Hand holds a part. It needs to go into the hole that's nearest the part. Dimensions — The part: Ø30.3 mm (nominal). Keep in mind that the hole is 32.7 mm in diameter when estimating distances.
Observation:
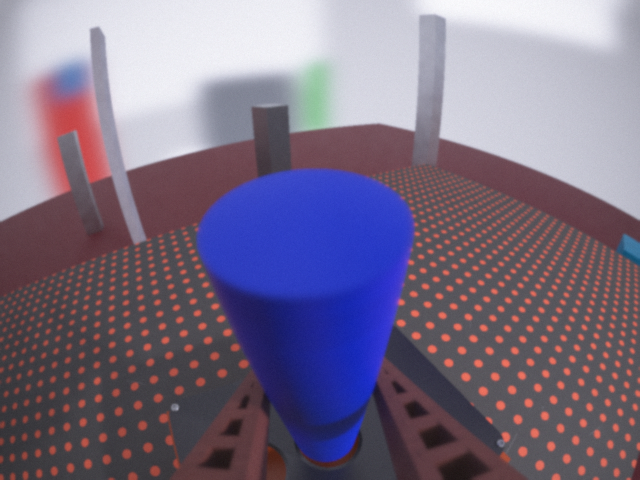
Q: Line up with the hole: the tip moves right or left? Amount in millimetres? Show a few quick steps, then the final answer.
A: Tip at (325,434), hole at (328,439)
Gap along the axis ≈ 10.0 mm
Pushed straight in, it lands at (325,440)
Its miss has a component of 2.7 px left
Scale that way ≈ 1.87 px/mm
Offset = 2.7 / 1.87 = 1.4 mm
So: right, 1.4 mm

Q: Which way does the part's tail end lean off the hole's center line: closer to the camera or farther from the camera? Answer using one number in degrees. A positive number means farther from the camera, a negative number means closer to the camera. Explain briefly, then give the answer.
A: Tip at (325,434)
50 mm back along its center line: (322,406)
If it were straight, that would be at (325,393)
The difference has a component of 12.9 px closer to the camera
At about 2.37 px/mm, that's 12.9 / 2.37 = 5.4 mm
Its tail end leans asin(5.4 / 50) = 6° that way, so its tip points farther from the camera
So: -6

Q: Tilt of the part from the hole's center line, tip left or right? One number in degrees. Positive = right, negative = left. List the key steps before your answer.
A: Tip at (325,434)
50 mm back along its center line: (322,406)
If it were straight, that would be at (325,393)
The difference has a component of 2.6 px left
At about 2.77 px/mm, that's 2.6 / 2.77 = 0.9 mm
Its tail end leans asin(0.9 / 50) = 1° that way, so its tip points right
So: 1

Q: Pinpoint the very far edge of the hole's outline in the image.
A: (328,413)

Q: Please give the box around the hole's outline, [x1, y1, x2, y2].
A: [297, 413, 358, 466]

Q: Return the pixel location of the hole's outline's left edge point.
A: (297,438)

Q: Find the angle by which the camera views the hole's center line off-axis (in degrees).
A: 18°

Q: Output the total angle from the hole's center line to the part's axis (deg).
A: 6°
